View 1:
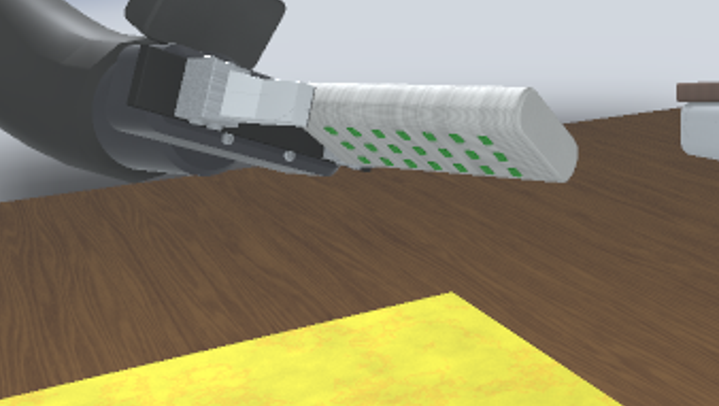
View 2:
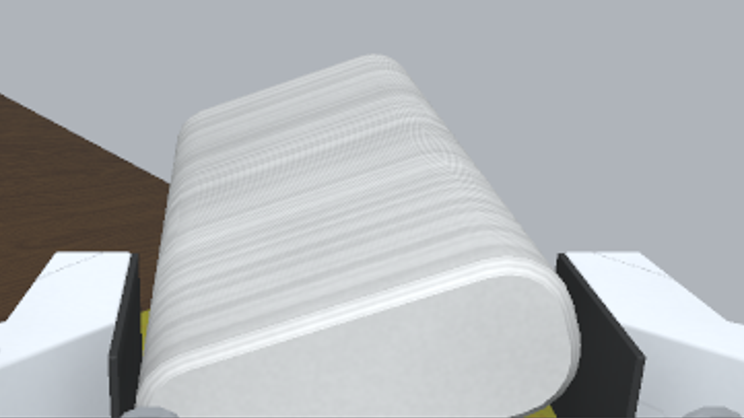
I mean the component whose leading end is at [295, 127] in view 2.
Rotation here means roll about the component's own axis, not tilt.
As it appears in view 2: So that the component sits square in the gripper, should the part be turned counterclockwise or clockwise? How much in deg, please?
Clockwise, 19°

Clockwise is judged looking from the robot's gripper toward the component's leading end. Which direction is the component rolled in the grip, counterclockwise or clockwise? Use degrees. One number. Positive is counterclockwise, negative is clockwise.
19

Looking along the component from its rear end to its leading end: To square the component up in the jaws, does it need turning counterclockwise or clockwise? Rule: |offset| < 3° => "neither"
Clockwise

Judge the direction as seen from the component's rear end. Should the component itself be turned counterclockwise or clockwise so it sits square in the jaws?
Clockwise
